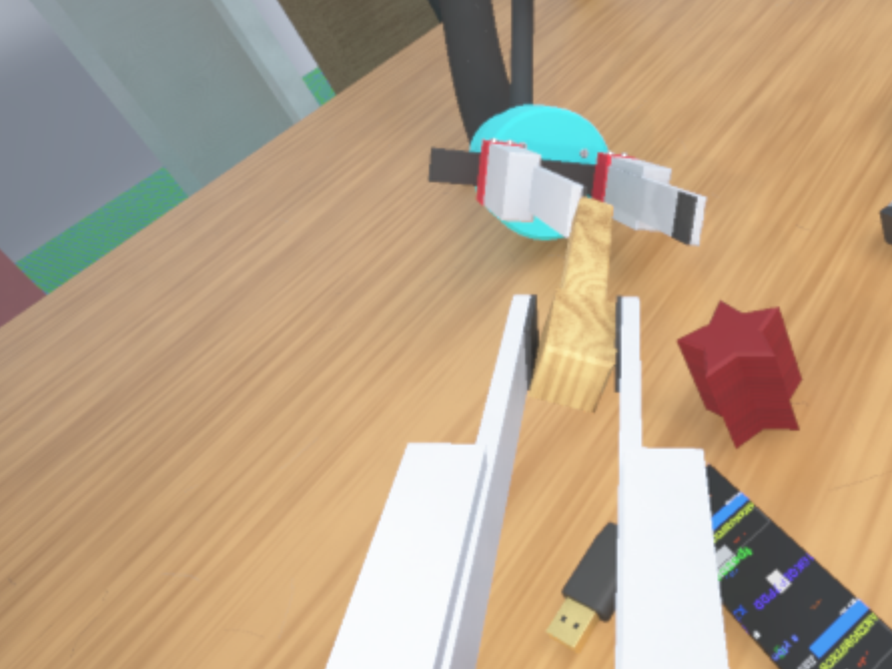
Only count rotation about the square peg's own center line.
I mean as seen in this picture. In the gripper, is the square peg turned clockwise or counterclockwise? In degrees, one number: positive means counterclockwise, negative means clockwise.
-17.2
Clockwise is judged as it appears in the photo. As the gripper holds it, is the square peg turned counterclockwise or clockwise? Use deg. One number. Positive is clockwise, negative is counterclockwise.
17.2
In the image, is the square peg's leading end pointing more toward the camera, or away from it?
away
